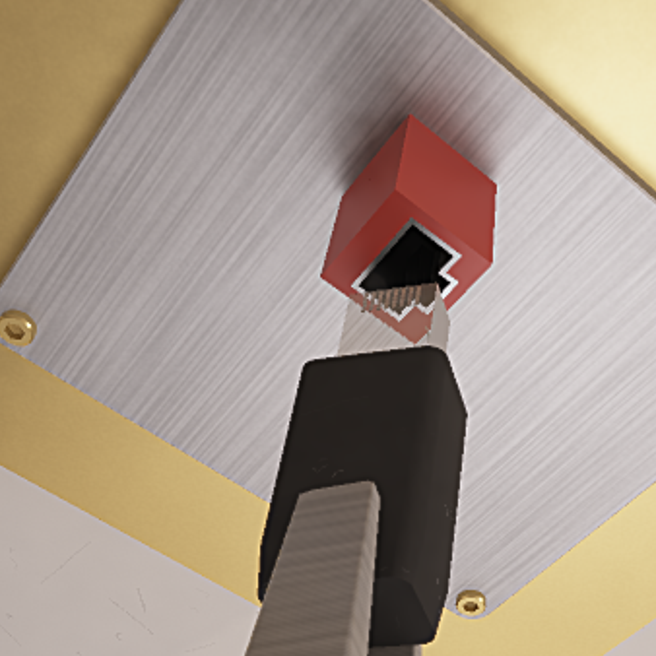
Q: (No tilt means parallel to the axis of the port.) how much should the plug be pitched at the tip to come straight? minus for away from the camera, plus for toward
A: -10°
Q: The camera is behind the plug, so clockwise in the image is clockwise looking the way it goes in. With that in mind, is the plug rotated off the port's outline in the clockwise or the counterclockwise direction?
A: It's rotated off in the clockwise direction.
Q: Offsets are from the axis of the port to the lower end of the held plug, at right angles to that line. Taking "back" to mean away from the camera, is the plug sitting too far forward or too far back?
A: too far back
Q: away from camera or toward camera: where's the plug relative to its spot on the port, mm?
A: away from camera, 1.8 mm
